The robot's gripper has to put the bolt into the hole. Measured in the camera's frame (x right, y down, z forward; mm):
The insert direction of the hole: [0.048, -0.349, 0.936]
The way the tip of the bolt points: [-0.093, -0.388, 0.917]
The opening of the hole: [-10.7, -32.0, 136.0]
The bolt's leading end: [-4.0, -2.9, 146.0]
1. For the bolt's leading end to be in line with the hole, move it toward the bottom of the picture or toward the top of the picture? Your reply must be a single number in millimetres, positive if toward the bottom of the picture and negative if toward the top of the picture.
-31
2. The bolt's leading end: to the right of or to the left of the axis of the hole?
Right
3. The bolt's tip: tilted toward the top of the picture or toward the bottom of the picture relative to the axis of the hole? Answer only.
Up
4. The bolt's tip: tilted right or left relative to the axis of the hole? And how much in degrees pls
8.0° left
